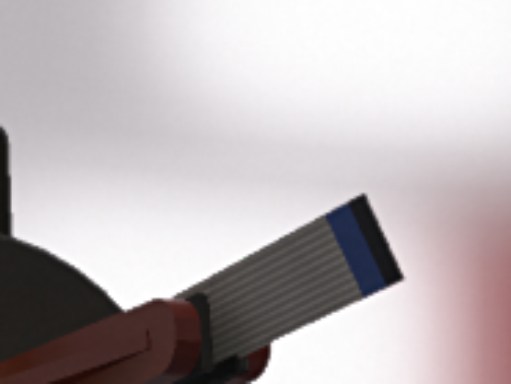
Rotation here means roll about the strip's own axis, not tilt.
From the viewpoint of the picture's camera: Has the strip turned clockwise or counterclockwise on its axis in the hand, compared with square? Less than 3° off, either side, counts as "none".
Counterclockwise
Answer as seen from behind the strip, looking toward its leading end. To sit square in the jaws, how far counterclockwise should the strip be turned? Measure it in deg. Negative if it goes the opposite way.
24
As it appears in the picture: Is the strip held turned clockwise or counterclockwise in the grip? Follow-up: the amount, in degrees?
Counterclockwise, 24°
